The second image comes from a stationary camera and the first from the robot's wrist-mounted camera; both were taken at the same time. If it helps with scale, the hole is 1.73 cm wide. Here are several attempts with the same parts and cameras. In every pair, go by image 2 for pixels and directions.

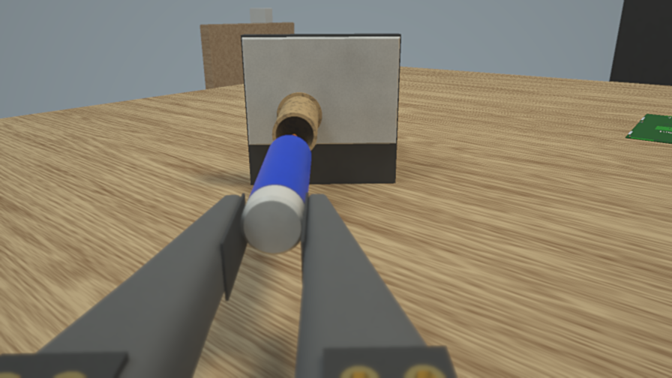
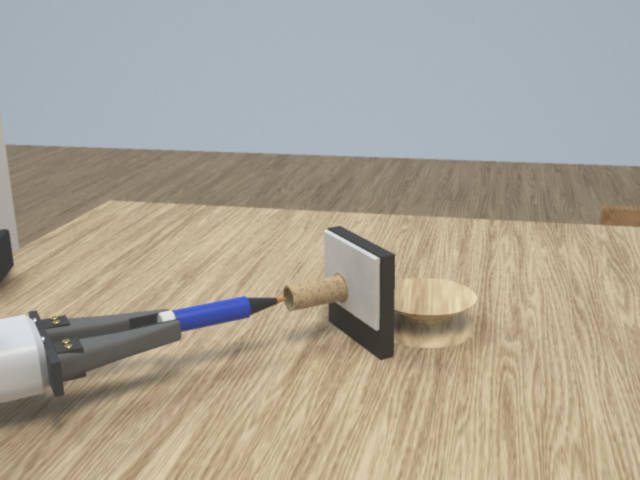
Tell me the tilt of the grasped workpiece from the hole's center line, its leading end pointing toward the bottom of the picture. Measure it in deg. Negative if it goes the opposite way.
0
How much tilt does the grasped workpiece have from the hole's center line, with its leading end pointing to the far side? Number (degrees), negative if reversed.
0
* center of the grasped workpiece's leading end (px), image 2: [285, 298]
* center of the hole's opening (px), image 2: [288, 298]
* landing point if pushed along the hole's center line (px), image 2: [288, 298]
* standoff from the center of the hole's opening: 2 mm

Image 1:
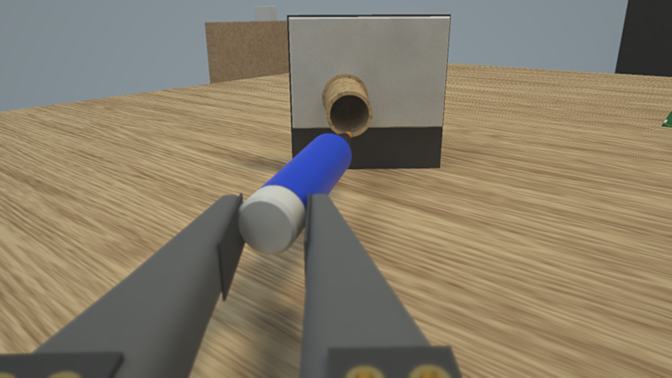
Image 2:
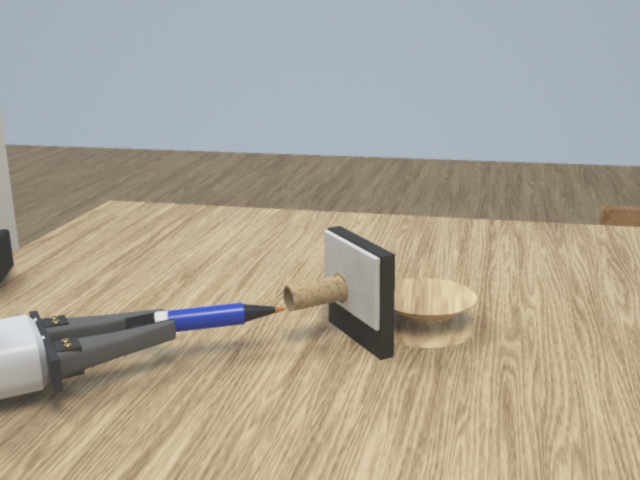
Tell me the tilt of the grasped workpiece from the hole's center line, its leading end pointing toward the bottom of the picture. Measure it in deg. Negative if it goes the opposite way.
5
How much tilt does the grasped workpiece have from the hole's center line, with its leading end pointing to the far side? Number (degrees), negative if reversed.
-15
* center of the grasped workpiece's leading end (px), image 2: [285, 308]
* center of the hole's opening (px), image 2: [288, 298]
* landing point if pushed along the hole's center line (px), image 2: [288, 307]
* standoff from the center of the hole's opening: 3 mm

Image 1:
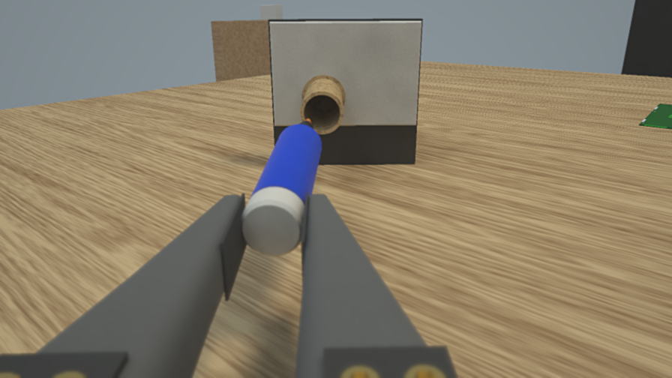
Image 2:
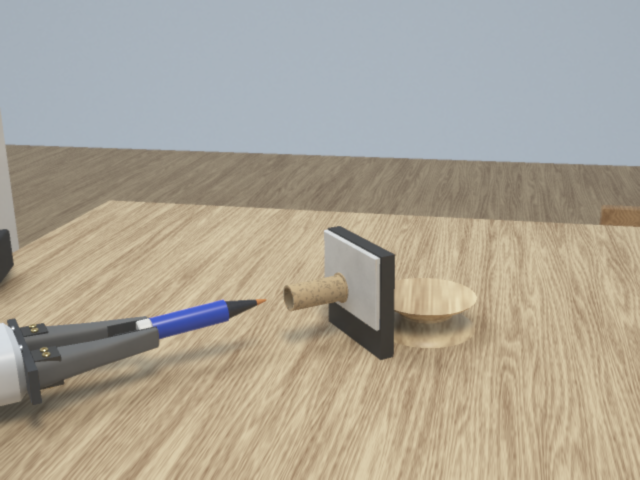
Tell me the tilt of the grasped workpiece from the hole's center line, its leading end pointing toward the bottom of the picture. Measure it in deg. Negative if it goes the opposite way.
-3
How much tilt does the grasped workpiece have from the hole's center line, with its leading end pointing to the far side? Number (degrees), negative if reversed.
-5
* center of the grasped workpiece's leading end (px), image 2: [266, 299]
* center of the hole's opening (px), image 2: [288, 298]
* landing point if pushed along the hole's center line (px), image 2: [285, 296]
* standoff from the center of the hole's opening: 16 mm

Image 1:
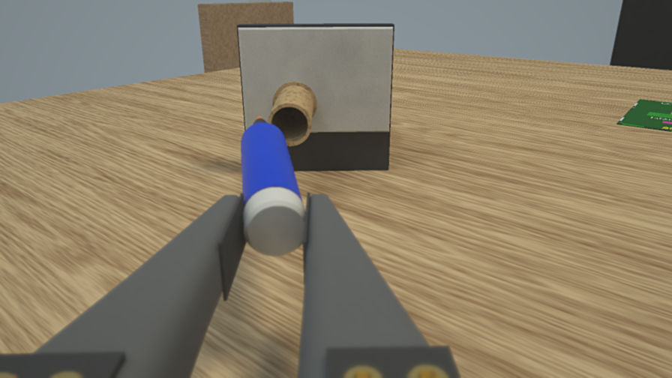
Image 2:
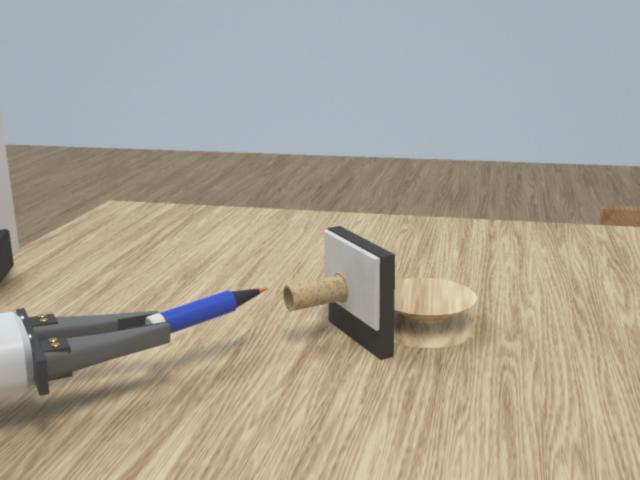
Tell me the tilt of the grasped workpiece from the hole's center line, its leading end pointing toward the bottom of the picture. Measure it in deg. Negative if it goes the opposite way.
-7
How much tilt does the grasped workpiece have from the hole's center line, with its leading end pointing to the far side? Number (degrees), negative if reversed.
7
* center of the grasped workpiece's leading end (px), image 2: [267, 288]
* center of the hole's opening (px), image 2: [288, 298]
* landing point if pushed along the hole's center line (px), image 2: [281, 285]
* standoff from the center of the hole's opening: 12 mm

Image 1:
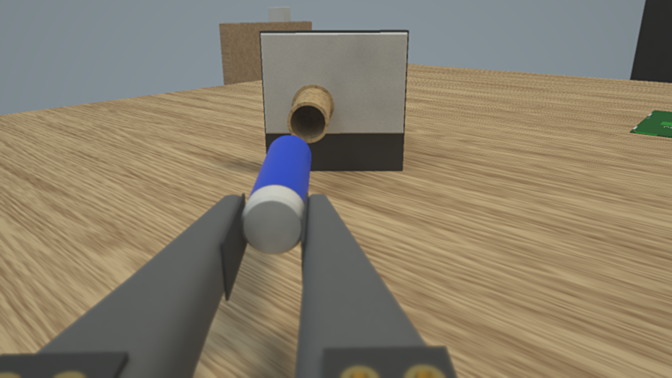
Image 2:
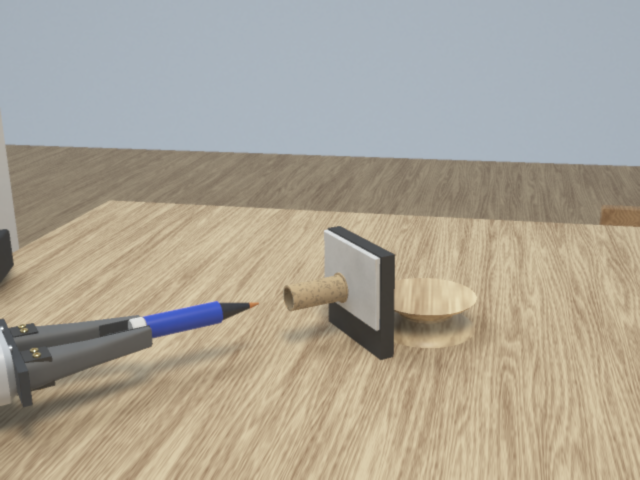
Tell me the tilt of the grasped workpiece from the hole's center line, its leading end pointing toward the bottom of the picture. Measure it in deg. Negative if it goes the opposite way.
-1
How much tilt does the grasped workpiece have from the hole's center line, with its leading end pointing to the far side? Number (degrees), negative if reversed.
2
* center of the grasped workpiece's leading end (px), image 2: [258, 303]
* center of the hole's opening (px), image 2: [288, 298]
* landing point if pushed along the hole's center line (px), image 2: [286, 297]
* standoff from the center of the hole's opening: 23 mm

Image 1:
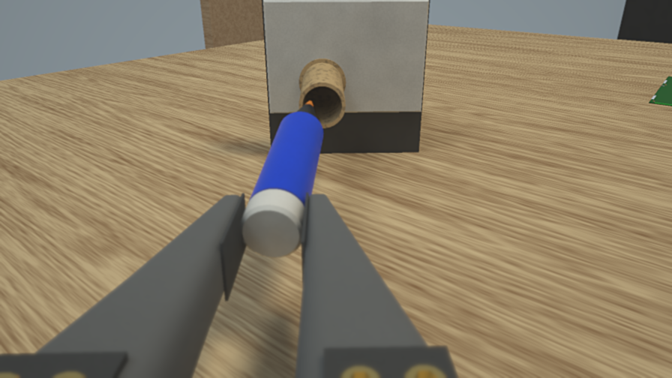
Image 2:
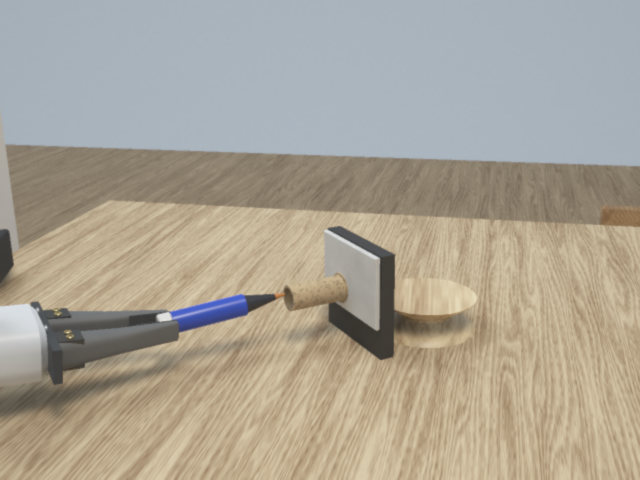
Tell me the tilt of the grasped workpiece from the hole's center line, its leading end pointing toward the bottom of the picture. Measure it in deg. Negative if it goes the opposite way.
-3
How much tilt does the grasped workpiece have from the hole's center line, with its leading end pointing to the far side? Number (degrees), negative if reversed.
-6
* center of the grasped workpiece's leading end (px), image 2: [284, 294]
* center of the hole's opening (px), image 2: [288, 298]
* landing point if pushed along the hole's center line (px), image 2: [285, 294]
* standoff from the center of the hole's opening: 1 mm
